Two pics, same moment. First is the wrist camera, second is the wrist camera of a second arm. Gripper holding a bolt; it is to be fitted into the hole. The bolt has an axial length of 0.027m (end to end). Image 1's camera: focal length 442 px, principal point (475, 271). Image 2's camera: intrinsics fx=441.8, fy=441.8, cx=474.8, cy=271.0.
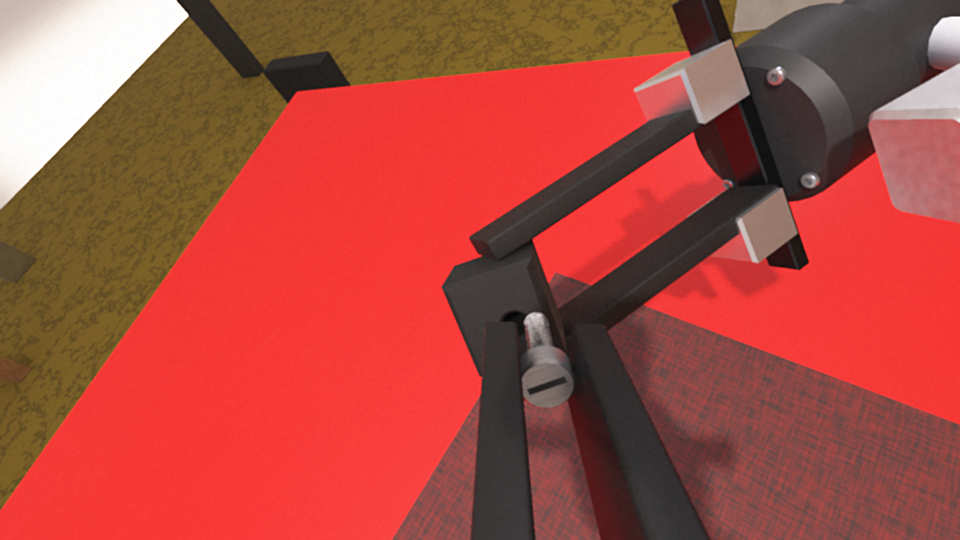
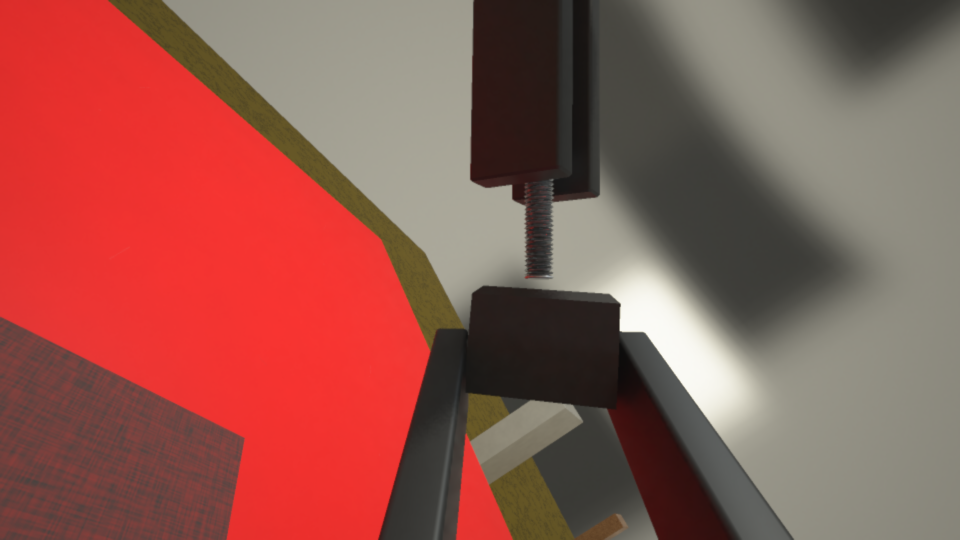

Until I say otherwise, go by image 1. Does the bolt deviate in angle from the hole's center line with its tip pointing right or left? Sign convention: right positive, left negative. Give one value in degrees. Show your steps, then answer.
Tip at (536, 322)
20 mm back along its center line: (543, 365)
If it were straight, that would be at (535, 362)
The difference has a component of 8.3 px right
At about 4.84 px/mm, that's 8.3 / 4.84 = 1.7 mm
Its rear end leans asin(1.7 / 20) = 5° that way, so its tip points left
So: -5
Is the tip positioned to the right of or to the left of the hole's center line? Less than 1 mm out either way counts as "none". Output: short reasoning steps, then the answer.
Tip at (536, 322), hole at (515, 325)
Gap along the axis ≈ 2.3 mm
Pushed straight in, it lands at (536, 318)
Its miss has a component of 20.3 px right
Scale that way ≈ 3.9 px/mm
Offset = 20.3 / 3.9 = 5.2 mm
So: right
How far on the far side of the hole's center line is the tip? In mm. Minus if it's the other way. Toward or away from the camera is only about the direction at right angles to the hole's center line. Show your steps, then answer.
Image 1: tip at (536, 322), hole at (515, 325)
Image 2: tip at (539, 278), hole at (538, 292)
Let g be the gap along the axis, d the offset away from image 1's camera, and s the offset to the right in image 1
s ≈ 5.2 mm
In image 1 it looks -1.4 mm out along the axis: 0.42 g + 0.9 d - 0.05 s = -1.4
In image 2 it looks 2.8 mm out along the axis: 1.0 g - 0.04 d + 0.08 s = 2.8
Solving: g = 2.3 mm, d = -2.3 mm
So: -2.3
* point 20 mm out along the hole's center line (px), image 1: (510, 364)
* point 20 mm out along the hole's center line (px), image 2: (544, 202)
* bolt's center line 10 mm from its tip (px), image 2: (538, 229)
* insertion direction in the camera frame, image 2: [-0.08, 0.99, -0.13]
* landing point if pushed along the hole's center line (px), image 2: (538, 290)
